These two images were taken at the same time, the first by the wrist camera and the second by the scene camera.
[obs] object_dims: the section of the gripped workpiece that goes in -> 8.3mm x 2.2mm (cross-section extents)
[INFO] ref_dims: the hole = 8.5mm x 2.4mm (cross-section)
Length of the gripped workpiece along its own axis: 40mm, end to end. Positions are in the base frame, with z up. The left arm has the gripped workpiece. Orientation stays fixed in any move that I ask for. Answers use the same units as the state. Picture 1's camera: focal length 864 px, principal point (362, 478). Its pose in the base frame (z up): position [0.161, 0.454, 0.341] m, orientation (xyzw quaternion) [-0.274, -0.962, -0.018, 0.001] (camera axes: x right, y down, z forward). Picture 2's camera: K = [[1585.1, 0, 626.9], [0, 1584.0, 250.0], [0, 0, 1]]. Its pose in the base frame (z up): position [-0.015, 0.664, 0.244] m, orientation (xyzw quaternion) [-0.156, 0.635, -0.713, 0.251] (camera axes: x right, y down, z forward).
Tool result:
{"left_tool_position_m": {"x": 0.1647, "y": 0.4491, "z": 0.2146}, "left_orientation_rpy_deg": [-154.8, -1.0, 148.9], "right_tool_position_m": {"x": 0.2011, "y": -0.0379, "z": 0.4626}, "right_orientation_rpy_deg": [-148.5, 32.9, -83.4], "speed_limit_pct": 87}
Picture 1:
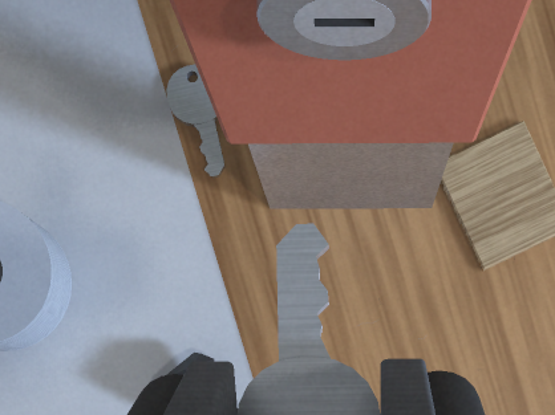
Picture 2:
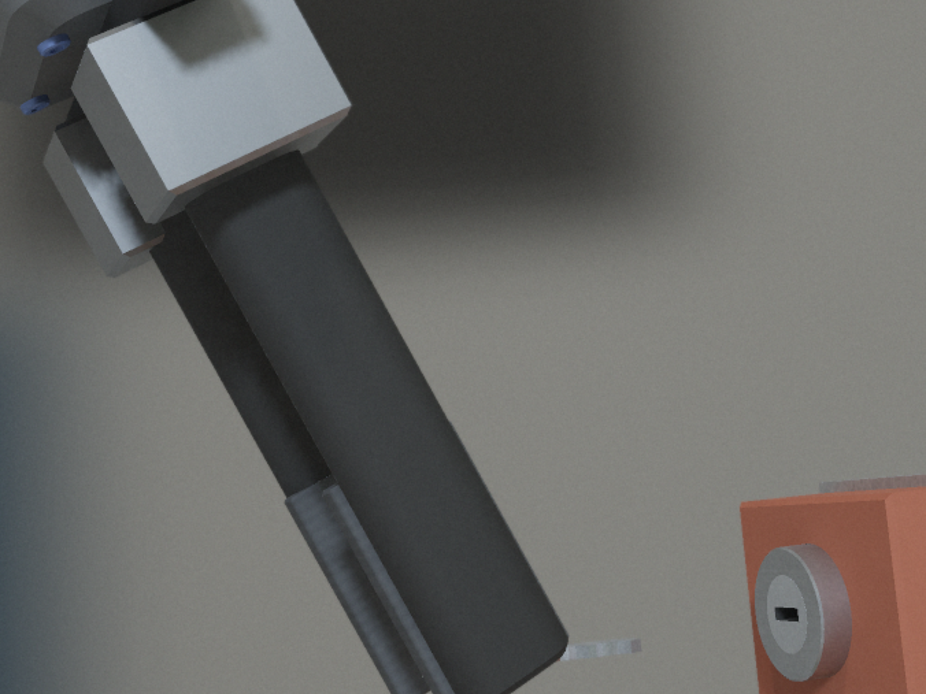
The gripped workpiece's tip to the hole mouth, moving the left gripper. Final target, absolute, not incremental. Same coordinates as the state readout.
{"x": 0.1453, "y": 0.4284, "z": 0.2168}

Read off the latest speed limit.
87%

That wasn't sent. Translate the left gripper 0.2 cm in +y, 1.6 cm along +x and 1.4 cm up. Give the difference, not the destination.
{"x": 0.0160, "y": 0.0020, "z": 0.0140}
